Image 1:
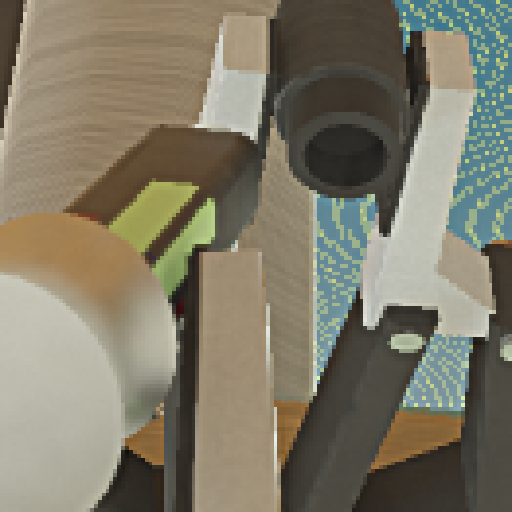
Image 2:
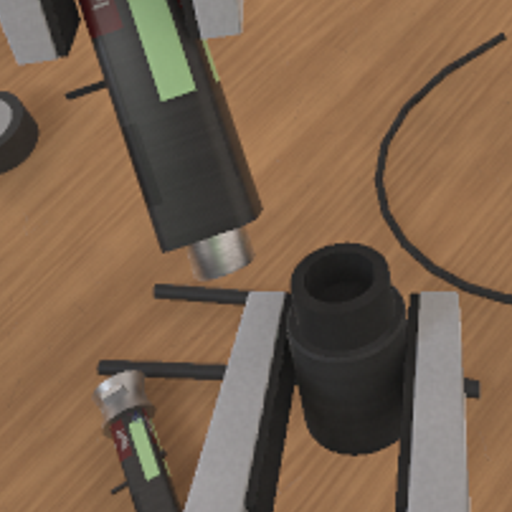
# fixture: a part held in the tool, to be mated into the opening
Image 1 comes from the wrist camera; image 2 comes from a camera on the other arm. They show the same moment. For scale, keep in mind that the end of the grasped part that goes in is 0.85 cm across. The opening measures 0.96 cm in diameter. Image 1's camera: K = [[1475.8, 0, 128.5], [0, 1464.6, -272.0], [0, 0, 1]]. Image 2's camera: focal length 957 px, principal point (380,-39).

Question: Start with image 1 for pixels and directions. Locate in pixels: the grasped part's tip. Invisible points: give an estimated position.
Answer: (213,157)
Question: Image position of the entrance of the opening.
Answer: (345,156)
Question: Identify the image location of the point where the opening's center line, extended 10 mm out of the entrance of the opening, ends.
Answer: (350,221)
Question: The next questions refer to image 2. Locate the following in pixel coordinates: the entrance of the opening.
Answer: (339,276)
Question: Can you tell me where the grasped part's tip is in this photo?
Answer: (226,268)
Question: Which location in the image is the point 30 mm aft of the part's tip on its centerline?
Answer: (155,55)
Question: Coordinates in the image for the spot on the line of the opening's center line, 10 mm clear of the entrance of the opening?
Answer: (329,215)
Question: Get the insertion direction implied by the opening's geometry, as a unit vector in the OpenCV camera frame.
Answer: [0.11, 0.91, 0.40]
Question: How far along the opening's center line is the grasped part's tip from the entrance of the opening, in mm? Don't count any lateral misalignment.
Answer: 2 mm
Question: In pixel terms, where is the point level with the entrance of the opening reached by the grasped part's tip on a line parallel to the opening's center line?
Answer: (229,280)
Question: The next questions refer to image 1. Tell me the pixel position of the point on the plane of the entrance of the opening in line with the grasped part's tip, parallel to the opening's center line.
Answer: (214,145)
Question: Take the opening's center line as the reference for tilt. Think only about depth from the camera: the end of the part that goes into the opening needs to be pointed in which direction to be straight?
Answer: Toward the camera
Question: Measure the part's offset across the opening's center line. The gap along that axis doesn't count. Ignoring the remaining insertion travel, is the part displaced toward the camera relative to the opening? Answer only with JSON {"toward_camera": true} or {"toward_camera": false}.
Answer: {"toward_camera": true}
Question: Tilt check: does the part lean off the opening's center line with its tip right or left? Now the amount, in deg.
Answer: right, 13°
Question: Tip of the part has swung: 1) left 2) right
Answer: 2
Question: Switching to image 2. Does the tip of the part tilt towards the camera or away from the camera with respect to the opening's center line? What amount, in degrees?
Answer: towards, 28°
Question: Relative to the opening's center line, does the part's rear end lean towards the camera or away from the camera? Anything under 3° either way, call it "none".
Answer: away
